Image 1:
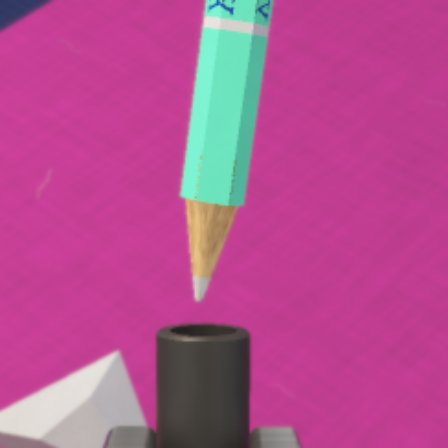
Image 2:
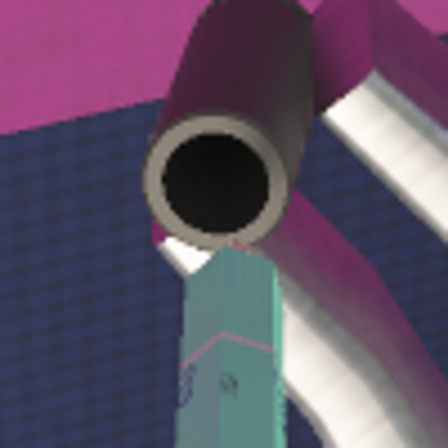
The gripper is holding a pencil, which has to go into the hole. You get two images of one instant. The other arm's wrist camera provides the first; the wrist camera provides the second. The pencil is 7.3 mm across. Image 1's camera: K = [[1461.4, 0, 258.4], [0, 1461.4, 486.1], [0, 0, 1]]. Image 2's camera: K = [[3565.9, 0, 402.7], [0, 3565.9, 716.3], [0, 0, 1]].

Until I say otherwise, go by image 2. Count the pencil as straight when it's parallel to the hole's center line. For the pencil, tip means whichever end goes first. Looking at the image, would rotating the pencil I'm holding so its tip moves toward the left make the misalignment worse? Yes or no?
Yes
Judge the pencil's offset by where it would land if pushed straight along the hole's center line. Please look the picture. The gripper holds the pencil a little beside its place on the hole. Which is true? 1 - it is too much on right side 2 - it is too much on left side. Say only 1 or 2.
1
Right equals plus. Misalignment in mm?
2.7 mm
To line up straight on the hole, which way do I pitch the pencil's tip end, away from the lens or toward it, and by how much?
Toward the lens, 6.4°
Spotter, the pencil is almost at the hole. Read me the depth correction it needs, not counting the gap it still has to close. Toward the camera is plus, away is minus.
+2.4 mm
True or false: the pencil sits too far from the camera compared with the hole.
True
